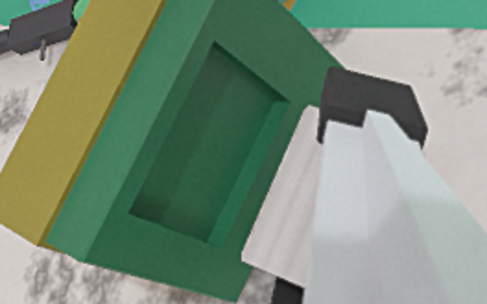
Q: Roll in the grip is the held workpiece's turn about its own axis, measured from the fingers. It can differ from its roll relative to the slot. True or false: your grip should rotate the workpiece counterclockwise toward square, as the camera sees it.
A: True
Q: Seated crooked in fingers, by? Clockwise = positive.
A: +29°
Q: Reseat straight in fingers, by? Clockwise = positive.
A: -29°
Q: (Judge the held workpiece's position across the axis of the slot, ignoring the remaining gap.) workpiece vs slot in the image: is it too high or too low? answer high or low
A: low
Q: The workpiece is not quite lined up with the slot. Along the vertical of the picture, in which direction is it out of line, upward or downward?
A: Downward
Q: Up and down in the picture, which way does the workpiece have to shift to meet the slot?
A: Up
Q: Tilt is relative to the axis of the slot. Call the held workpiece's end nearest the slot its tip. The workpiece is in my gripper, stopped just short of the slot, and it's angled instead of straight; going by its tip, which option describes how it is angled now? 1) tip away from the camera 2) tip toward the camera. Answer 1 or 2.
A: 2
